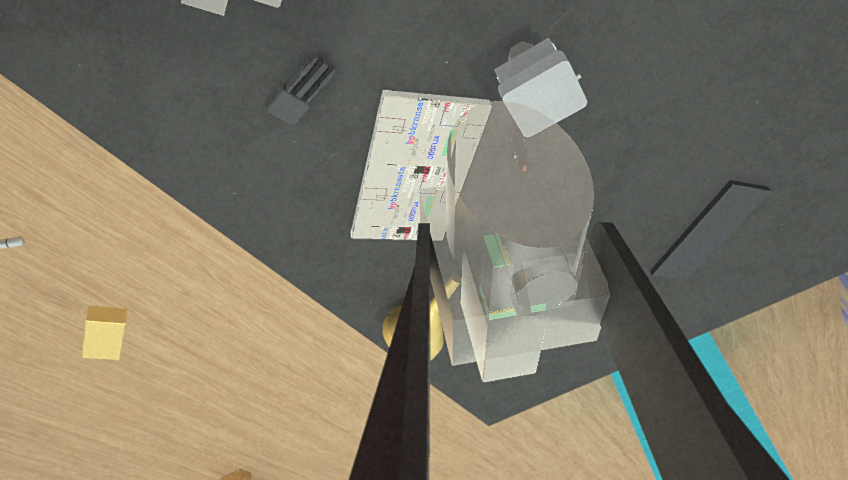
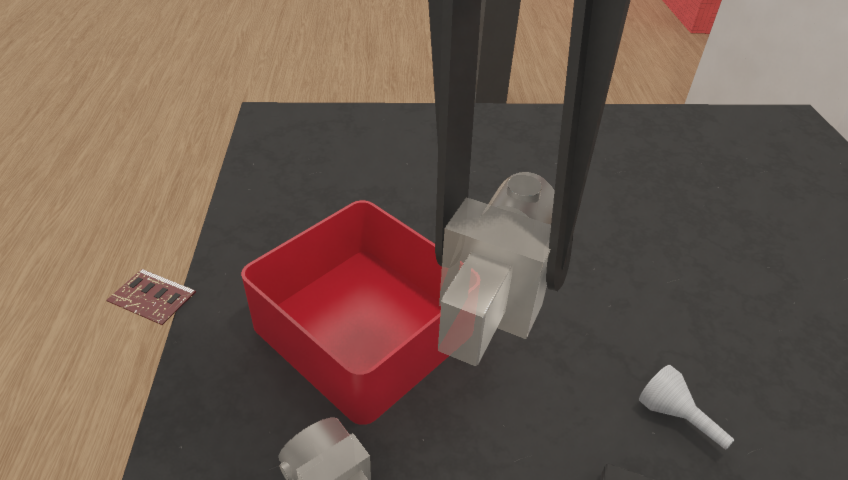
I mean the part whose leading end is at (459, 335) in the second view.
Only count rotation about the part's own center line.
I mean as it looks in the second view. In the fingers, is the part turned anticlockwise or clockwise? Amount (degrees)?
11° clockwise
